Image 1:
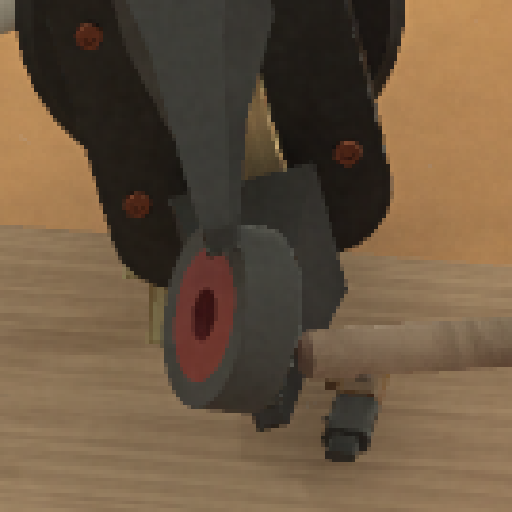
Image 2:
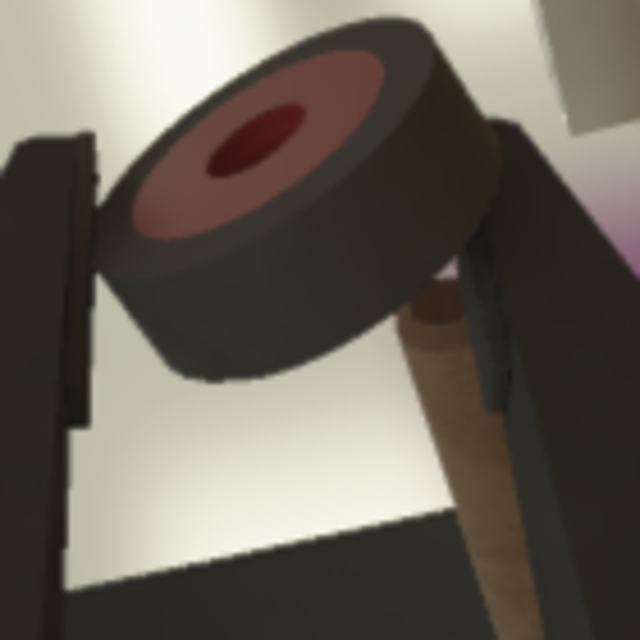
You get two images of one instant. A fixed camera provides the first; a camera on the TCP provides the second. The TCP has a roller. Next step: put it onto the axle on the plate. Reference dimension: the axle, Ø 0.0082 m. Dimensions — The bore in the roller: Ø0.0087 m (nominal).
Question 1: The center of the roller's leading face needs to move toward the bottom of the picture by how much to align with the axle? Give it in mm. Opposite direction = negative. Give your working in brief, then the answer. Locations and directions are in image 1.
Leading end at [261, 321], axle at [300, 355]
Gap along the axis ≈ 6.8 mm
Pushed straight on, it lands at [303, 319]
Its miss has a component of 36.4 px toward the top of the picture
Scale that way ≈ 6.19 px/mm
Offset = 36.4 / 6.19 = 5.9 mm
So: 5.9

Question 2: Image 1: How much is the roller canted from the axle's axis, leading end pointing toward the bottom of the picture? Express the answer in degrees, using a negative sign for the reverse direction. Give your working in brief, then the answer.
Leading end at [261, 321]
10 mm back along its center line: [205, 314]
If it were straight, that would be at [200, 325]
The difference has a component of 10.7 px toward the top of the picture
At about 6.25 px/mm, that's 10.7 / 6.25 = 1.7 mm
Its back end leans asin(1.7 / 10) = 10° that way, so its leading end points toward the bottom of the picture
So: 10

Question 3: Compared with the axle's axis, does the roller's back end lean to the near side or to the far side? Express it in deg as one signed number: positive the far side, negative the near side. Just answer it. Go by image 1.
-15

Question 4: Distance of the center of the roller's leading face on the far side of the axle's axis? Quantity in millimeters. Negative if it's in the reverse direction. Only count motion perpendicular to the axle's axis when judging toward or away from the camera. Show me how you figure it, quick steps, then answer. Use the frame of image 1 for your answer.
Image 1: leading end at [261, 321], axle at [300, 355]
Image 2: leading end at [328, 246], axle at [442, 300]
Let g be the gap along the axis, d the offset away from image 1's camera, and s the offset downward in image 1
s ≈ -5.9 mm
In image 1 it looks 5.9 mm out along the axis: 0.98 g + 0.21 d = 5.9
In image 2 it looks 6.1 mm out along the axis: 0.76 g - 0.6 d + 0.25 s = 6.1
Solving: g = 6.9 mm, d = -3.9 mm
So: -3.9
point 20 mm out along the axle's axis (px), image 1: [179, 364]
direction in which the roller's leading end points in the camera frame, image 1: [0.89, 0.12, 0.45]
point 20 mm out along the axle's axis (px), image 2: [376, 88]
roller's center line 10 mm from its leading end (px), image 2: [257, 143]
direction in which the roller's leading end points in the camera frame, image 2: [0.55, 0.80, 0.26]
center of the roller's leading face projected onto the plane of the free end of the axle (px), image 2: [351, 313]
